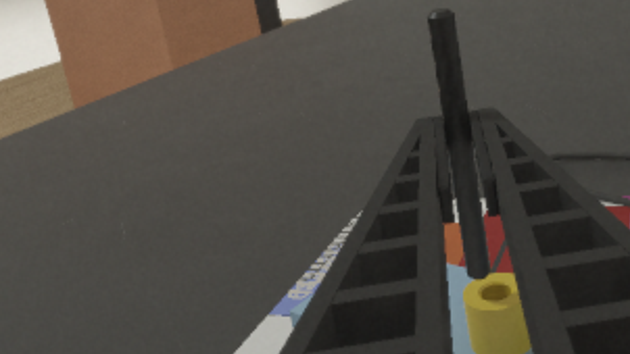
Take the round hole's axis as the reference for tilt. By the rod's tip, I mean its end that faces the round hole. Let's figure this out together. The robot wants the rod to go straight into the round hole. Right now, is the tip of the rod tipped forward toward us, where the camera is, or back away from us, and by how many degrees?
Back away from us, 3 degrees.

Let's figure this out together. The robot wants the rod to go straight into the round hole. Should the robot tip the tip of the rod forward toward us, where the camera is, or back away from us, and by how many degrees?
Forward toward us, 3 degrees.

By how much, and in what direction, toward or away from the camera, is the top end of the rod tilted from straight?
3° toward the camera

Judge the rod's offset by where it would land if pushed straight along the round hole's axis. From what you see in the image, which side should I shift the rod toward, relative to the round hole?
The right
